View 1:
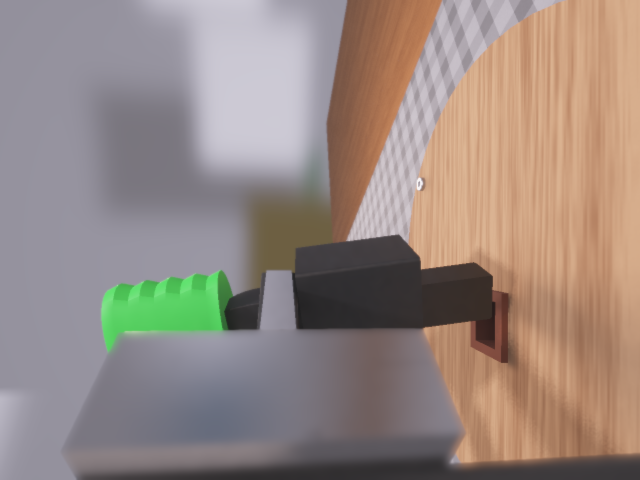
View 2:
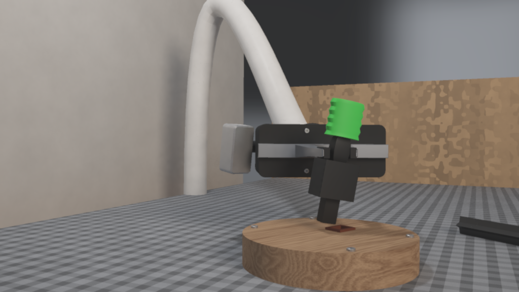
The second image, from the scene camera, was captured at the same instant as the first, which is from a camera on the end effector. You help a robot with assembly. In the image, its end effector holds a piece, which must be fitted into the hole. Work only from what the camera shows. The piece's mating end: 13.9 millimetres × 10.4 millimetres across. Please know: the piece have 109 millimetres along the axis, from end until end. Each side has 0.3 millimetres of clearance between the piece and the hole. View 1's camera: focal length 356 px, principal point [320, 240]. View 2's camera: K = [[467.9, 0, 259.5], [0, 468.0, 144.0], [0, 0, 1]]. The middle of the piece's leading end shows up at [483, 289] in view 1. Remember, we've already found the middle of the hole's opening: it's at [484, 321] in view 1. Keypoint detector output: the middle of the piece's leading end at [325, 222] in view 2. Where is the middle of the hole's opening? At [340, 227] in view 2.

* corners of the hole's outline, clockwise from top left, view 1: [475, 296], [495, 301], [495, 349], [475, 340]
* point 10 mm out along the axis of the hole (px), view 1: [455, 322]
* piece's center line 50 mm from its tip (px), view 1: [319, 311]
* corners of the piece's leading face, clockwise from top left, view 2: [316, 220], [329, 222], [335, 224], [322, 222]
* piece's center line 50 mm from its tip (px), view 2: [336, 166]
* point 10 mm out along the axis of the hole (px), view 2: [340, 216]
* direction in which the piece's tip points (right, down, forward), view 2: [-0.18, 0.98, -0.01]
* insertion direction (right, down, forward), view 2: [-0.01, 1.00, 0.01]
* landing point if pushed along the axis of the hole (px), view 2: [325, 227]
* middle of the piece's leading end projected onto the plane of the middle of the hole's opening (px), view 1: [498, 289]

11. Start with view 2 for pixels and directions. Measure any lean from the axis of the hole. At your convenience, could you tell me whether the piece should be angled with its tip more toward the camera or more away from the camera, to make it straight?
Away

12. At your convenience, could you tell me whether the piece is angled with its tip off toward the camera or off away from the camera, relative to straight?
Toward

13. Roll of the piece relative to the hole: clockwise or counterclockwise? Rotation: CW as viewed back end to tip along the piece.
clockwise

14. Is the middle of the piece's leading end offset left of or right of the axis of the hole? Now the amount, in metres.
left, 0.0126 m

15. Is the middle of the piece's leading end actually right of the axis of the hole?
no

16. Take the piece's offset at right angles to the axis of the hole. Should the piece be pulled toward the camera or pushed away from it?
pushed

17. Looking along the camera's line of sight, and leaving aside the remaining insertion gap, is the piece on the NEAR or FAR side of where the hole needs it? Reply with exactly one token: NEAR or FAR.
NEAR

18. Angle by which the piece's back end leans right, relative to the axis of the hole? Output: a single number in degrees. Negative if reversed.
10

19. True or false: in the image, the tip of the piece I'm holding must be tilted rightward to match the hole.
True

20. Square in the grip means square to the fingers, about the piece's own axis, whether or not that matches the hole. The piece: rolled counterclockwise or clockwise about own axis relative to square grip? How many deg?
counterclockwise, 17°

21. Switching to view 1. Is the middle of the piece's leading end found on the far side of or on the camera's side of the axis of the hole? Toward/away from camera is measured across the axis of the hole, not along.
camera's side
